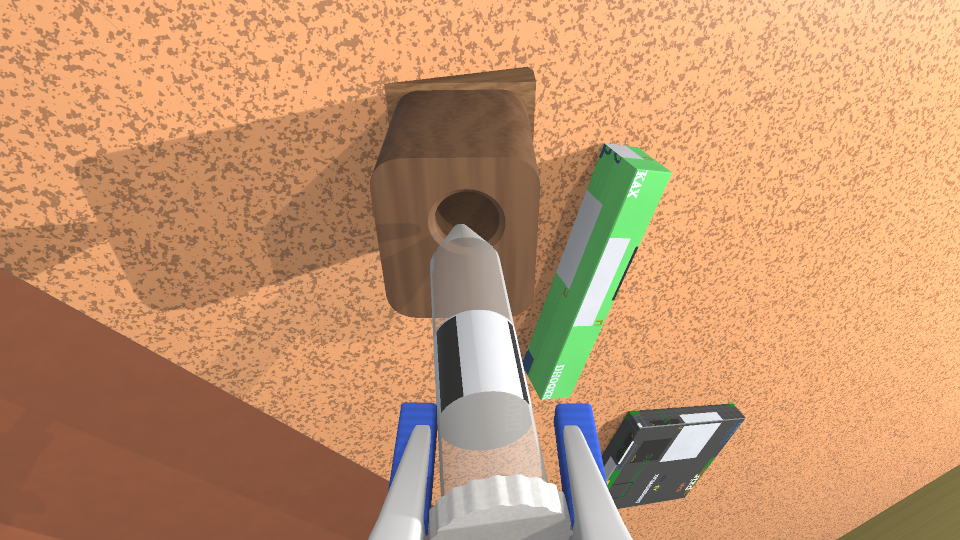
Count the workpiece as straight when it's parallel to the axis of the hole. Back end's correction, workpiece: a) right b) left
b

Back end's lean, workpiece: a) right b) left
a

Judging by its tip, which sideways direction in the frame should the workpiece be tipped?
Right

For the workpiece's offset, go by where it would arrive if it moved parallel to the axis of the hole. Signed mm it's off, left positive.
2 mm

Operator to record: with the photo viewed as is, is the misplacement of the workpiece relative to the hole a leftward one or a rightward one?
Leftward
